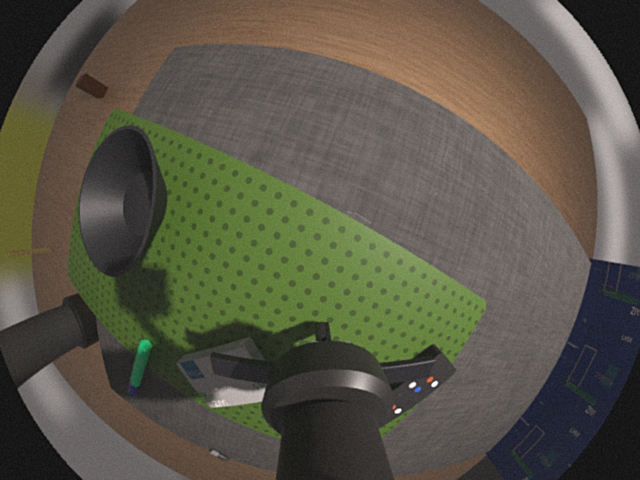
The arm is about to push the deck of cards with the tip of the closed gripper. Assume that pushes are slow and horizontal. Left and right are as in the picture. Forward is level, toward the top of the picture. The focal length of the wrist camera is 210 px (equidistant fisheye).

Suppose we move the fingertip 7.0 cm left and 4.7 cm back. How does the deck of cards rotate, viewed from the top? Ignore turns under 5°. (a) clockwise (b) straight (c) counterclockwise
b
